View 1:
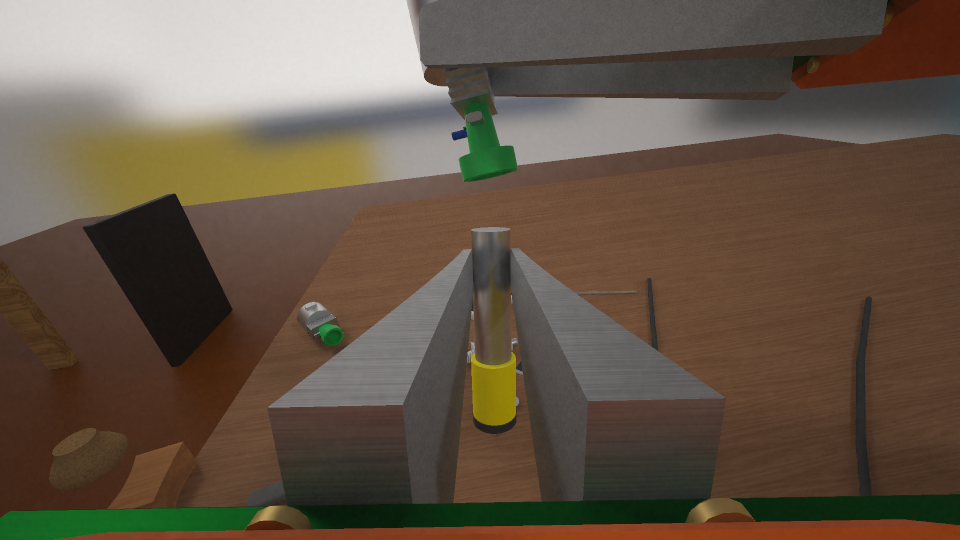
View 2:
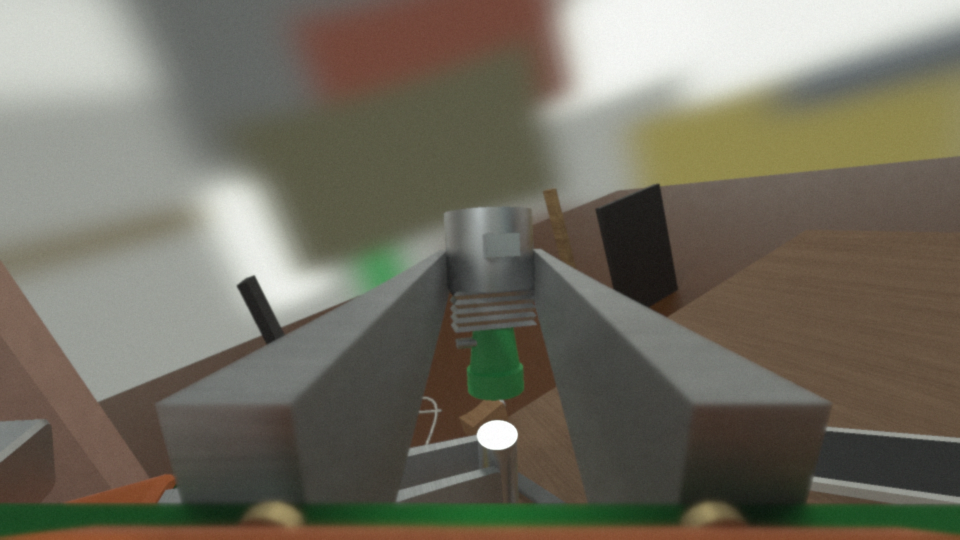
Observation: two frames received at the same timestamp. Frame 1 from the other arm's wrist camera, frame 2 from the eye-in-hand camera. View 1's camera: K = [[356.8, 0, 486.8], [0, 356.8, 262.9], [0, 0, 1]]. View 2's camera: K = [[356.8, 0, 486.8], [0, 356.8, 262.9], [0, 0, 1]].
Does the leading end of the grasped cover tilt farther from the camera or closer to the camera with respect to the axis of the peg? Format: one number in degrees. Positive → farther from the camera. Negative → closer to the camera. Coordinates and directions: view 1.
-4
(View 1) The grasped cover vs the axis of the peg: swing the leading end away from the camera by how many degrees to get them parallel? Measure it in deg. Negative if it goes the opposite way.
+4
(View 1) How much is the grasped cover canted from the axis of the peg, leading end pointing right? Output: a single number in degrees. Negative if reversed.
+11
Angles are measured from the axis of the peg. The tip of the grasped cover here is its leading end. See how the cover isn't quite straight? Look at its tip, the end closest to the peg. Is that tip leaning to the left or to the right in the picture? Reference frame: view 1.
Right
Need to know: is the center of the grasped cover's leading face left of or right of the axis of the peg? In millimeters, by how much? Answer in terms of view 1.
0 mm
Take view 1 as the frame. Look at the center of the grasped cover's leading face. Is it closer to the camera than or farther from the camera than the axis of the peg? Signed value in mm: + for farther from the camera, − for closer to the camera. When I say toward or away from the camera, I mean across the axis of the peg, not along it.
0
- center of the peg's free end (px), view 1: x=490, y=229
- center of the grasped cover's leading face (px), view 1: x=490, y=175
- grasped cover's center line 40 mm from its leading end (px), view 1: x=468, y=73
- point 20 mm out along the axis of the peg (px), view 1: x=489, y=180
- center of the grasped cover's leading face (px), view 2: x=496, y=389
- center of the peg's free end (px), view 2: x=497, y=434
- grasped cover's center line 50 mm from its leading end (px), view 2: x=490, y=266
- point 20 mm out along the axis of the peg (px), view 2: x=495, y=392
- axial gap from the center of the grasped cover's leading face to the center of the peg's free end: 22 mm
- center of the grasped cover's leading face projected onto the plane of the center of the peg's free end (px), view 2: x=497, y=434
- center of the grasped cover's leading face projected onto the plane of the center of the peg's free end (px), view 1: x=491, y=229
